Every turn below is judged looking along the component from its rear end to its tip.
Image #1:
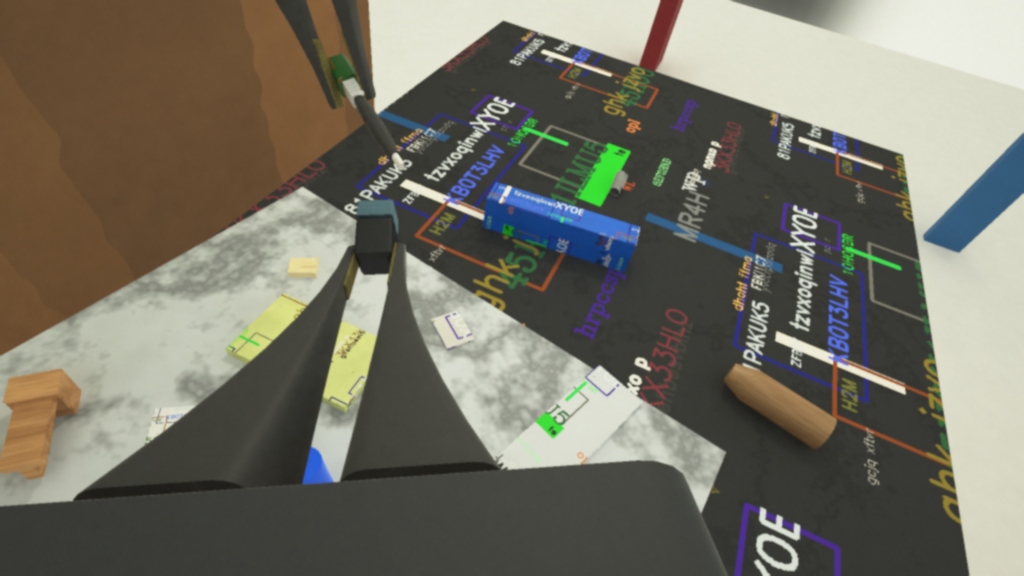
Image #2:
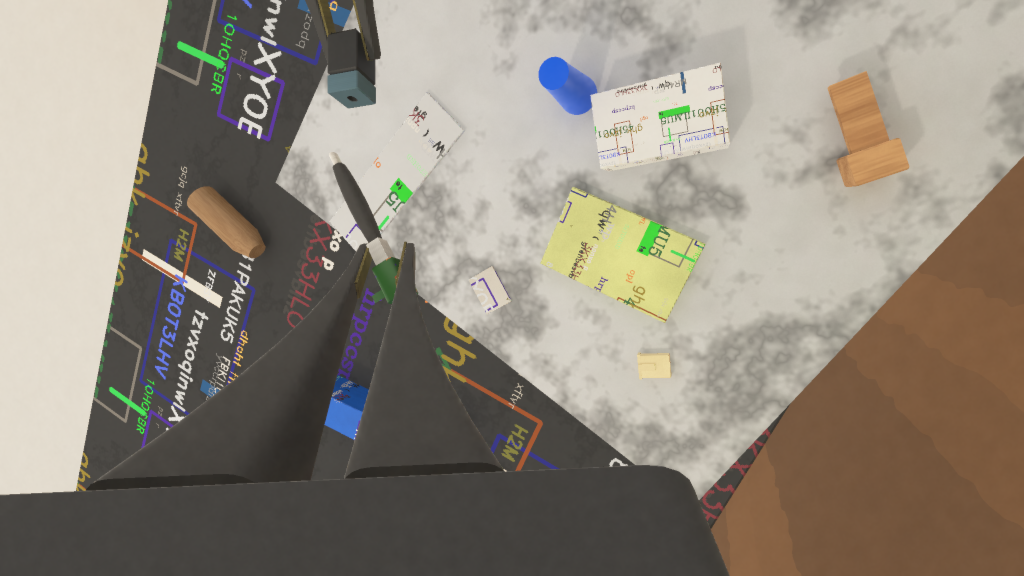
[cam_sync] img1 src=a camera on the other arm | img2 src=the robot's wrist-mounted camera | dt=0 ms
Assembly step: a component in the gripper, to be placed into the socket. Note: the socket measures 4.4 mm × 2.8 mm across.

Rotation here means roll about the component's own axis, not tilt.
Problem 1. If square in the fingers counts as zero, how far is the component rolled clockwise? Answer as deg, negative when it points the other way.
-21
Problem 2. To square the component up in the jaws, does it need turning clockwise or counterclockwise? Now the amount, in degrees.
21 degrees clockwise
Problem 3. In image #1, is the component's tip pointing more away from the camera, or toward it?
Toward
